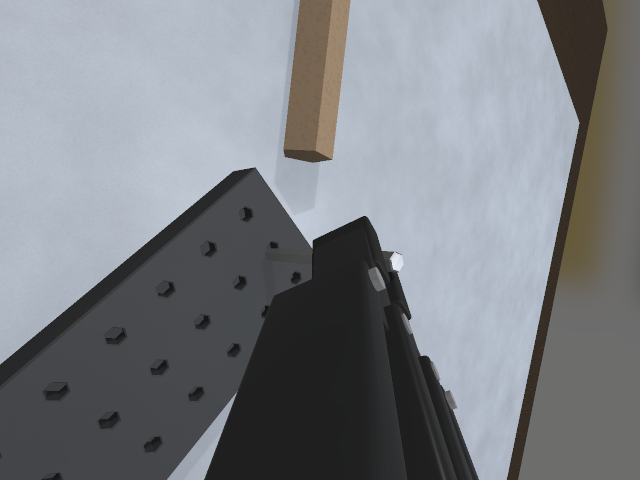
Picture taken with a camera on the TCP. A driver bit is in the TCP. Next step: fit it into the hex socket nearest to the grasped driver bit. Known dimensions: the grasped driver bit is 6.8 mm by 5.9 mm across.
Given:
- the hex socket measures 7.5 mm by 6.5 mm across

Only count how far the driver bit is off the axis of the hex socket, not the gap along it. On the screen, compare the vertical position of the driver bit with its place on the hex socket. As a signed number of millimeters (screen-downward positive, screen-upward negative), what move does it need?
-3 mm
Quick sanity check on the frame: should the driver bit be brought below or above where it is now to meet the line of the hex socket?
Above
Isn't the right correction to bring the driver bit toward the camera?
No
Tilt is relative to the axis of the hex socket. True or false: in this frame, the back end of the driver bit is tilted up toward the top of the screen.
True
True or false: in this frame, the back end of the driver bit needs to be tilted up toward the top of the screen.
False
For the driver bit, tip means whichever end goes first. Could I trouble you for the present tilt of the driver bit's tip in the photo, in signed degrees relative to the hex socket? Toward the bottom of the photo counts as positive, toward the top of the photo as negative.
+5°
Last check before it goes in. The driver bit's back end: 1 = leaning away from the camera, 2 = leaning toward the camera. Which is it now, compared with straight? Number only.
2
